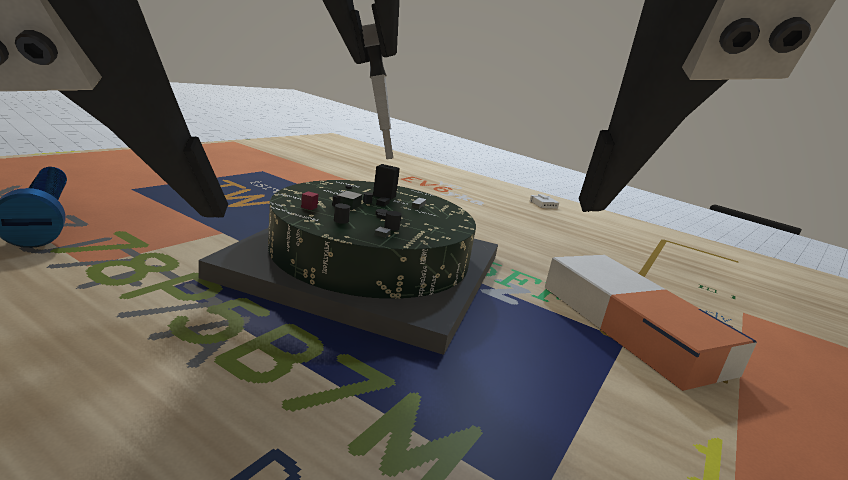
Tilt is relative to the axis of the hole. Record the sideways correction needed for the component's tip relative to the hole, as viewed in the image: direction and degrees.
Left, 15°
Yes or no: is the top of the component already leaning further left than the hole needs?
yes
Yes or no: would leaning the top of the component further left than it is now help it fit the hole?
no
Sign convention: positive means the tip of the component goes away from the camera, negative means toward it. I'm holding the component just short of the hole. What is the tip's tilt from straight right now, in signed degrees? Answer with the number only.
-16
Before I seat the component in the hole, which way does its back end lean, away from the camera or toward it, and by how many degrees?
Away from the camera, by 16 degrees.
